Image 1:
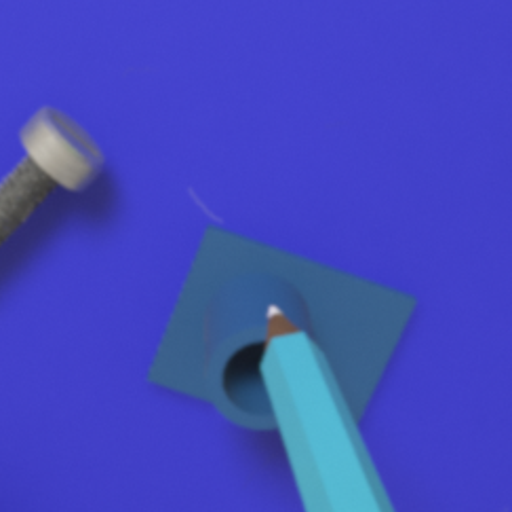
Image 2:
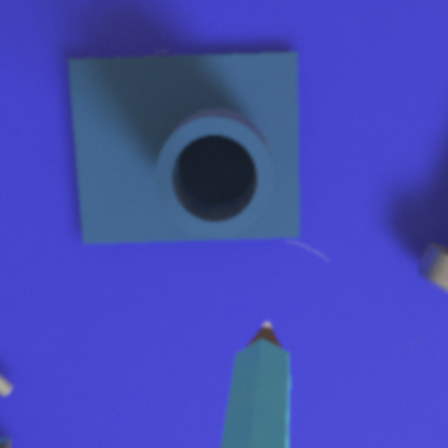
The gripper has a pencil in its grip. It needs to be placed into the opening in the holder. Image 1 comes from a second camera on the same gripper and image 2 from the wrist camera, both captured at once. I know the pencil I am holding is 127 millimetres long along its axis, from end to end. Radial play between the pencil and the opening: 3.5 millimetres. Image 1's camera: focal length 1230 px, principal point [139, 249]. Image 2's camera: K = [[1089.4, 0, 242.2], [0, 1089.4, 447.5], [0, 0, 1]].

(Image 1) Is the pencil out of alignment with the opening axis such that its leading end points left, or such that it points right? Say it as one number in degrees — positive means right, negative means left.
-5
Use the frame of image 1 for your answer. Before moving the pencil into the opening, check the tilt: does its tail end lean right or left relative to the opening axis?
Right
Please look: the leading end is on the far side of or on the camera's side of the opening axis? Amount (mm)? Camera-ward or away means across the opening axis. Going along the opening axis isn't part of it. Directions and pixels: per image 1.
26.9 mm to the camera's side
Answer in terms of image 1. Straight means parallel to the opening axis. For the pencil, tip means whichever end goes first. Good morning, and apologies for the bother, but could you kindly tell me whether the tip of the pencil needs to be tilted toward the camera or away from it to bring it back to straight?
Toward
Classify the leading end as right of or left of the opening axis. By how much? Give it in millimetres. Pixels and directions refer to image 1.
3.5 mm right
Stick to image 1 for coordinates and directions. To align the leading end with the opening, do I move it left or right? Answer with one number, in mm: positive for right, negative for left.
-3.5
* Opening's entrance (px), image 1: [263, 378]
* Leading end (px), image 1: [272, 309]
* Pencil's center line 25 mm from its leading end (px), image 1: [293, 363]
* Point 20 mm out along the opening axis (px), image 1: [269, 425]
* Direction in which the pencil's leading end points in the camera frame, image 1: [-0.04, -0.32, 0.95]
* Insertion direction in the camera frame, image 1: [0.04, -0.37, 0.93]
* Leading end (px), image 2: [266, 324]
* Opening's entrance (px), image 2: [214, 178]
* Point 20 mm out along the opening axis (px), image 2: [212, 191]
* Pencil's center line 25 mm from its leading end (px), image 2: [262, 369]
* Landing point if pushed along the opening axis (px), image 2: [264, 297]
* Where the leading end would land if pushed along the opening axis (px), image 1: [265, 260]
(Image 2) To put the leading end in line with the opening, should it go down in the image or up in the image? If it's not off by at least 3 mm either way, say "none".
Up
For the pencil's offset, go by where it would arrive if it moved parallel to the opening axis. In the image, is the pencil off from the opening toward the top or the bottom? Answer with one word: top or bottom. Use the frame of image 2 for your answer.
bottom
